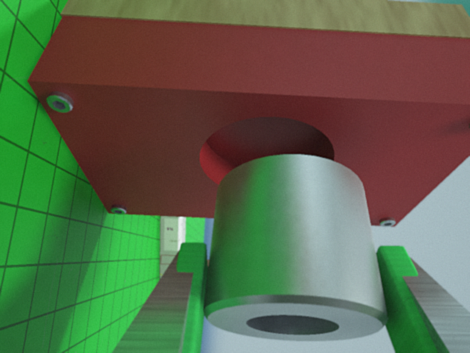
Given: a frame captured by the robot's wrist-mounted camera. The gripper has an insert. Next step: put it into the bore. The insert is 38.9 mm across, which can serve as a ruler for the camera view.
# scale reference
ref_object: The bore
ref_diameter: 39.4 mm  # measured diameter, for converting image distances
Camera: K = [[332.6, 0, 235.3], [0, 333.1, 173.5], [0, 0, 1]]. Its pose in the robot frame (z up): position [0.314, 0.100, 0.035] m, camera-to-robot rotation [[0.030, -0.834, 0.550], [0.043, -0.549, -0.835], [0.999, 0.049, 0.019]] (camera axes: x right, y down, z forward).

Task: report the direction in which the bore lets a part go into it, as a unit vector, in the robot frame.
[1.00, 0.00, 0.00]
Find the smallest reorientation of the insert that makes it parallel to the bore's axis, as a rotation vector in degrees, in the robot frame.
[0, 2, 2]
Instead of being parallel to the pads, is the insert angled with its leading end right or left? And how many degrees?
3° right
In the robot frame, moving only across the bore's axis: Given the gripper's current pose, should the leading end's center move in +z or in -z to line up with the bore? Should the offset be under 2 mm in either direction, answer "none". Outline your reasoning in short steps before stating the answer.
Move right ≈ -5.8 mm, along [0.00, 0.17, 0.99]
Move away from the camera ≈ 0.8 mm, along [0.00, -0.99, 0.17]
z: -5.8 × 0.99 + 0.8 × 0.17 = -5.6 mm
Final answer: -z
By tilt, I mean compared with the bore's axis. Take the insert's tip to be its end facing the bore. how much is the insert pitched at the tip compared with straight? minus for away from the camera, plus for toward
-2°
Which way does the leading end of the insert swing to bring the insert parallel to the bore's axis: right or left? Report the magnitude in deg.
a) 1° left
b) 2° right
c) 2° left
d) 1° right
c
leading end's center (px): (288, 199)
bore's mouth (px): (265, 162)
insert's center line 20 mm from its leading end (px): (290, 272)
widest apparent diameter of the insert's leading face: 147 px
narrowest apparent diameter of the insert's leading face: 76 px
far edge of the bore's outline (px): (268, 195)
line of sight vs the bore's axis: 55°
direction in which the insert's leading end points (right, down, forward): [0.07, -0.82, 0.58]
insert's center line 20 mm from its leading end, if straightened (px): (292, 273)
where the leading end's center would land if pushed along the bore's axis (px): (285, 160)
